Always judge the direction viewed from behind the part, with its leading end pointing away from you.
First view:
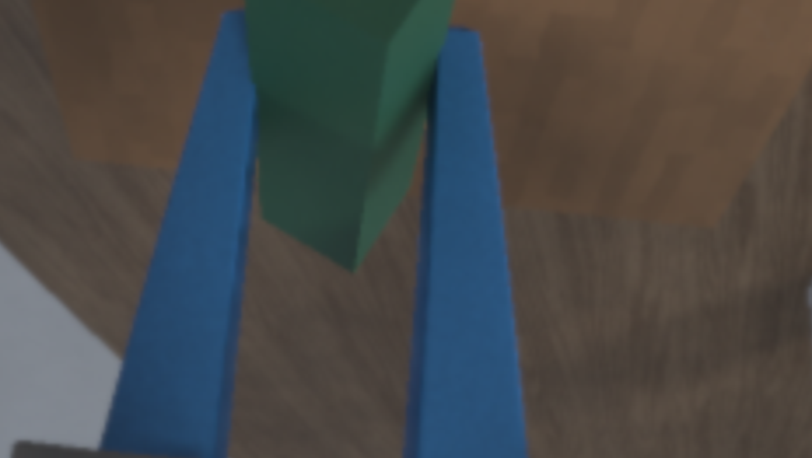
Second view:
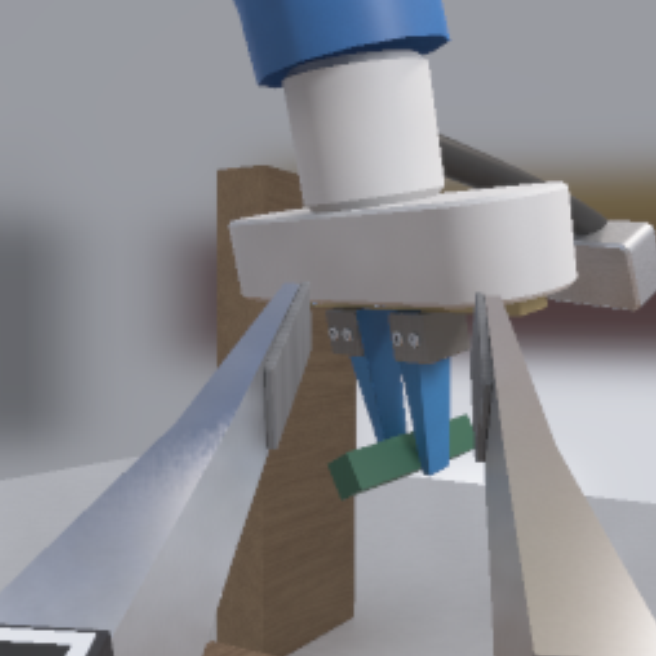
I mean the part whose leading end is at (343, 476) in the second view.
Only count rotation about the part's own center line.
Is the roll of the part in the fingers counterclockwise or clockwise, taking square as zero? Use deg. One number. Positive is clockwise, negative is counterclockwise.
28
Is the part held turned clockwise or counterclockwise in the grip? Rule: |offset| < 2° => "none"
clockwise
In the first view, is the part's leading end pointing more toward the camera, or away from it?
away
